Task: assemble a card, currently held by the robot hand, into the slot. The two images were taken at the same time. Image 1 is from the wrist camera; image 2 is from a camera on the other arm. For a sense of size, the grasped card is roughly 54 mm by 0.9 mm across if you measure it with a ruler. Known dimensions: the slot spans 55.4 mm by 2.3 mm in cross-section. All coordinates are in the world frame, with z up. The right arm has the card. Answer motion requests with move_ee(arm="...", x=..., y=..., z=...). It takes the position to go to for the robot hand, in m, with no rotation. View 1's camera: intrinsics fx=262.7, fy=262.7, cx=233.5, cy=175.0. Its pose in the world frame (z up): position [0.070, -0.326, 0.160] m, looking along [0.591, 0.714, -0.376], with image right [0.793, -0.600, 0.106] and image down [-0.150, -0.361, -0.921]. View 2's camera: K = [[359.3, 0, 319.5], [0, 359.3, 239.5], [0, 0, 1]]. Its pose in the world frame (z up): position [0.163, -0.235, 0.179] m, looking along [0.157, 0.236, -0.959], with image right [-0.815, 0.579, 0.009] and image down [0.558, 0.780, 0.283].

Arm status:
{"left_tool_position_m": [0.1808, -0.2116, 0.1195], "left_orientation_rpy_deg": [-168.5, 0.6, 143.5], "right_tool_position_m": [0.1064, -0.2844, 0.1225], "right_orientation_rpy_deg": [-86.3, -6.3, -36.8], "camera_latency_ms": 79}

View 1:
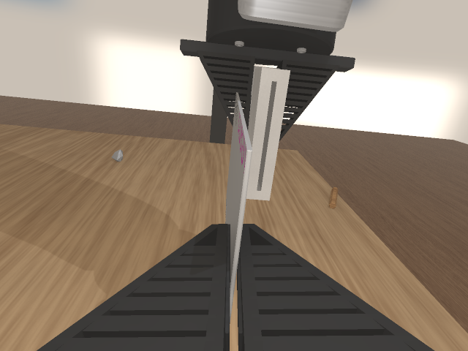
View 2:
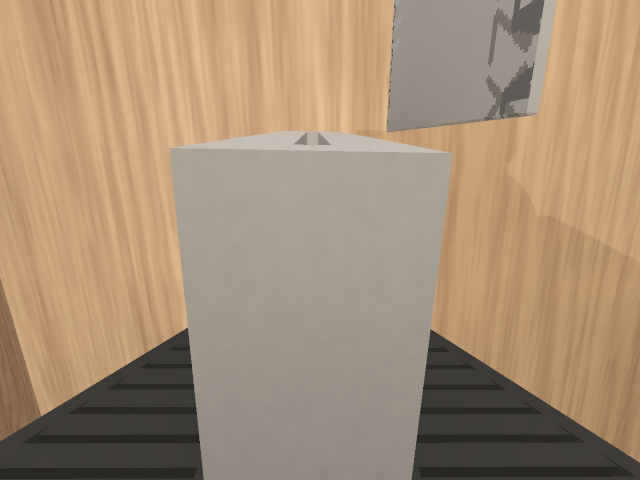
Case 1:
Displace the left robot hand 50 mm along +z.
move_ee(arm="left", x=0.1808, y=-0.2116, z=0.1695)
